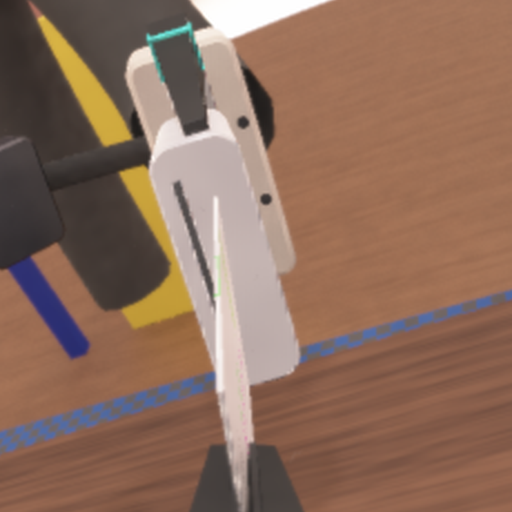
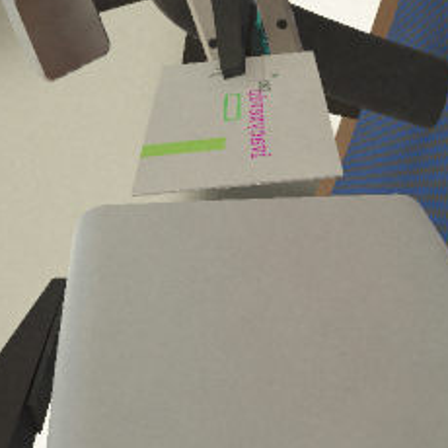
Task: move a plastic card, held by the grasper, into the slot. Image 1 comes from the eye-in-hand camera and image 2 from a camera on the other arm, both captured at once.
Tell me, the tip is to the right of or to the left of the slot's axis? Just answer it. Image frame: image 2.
Left

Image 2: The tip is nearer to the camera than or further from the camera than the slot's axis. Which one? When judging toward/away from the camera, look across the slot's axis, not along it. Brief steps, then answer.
Image 2: tip at (236, 185), slot at (254, 223)
Image 1: tip at (232, 298), slot at (206, 274)
Let g be the gap along the axis, d the offset away from image 2's camera, and s the offset to the right in image 2
s ≈ -1.9 mm
In image 2 it looks 10.3 mm out along the axis: 0.53 g - 0.85 d - 0.01 s = 10.3
In image 1 it looks 6.0 mm across the axis (right is positive): 1.0 d - 0.01 s = 6.0
Solving: g = 29.0 mm, d = 6.0 mm
=> Further

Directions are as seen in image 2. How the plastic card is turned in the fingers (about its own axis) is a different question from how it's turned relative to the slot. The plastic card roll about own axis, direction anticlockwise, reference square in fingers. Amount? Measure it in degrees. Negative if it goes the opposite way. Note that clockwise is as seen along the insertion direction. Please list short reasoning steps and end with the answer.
Across its tip, its midline runs from (136, 195) to (338, 176)
Square in the fingers, that would run from (141, 210) to (335, 160)
So it's rolled about 11° anticlockwise
=> 11

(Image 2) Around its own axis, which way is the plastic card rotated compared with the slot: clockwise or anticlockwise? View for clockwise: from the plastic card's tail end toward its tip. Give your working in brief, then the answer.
Across its tip, its midline runs from (136, 195) to (338, 176)
Matched to the slot, that would run from (134, 183) to (337, 188)
So it's rolled about 8° clockwise
=> Clockwise

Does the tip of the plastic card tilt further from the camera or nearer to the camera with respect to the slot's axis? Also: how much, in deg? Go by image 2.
Further, 2°

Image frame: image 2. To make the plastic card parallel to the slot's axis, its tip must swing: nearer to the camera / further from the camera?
Nearer

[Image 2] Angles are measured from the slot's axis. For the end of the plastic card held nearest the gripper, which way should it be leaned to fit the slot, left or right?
left

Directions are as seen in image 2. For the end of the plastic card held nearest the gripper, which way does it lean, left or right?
right
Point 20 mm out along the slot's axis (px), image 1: (208, 296)
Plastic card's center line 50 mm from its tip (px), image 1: (239, 408)
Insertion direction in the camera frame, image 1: [-0.03, -0.43, 0.90]
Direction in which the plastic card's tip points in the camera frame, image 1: [0.00, -0.54, 0.84]
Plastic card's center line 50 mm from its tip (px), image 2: (237, 101)
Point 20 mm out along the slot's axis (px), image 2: (243, 179)
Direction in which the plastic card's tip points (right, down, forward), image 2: [0.00, 0.58, -0.81]
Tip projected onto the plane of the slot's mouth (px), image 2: (251, 248)
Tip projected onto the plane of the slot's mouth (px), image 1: (226, 266)

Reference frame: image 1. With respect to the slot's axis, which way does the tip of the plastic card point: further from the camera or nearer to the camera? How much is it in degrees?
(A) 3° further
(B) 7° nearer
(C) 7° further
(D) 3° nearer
B

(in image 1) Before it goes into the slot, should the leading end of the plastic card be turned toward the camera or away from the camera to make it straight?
away
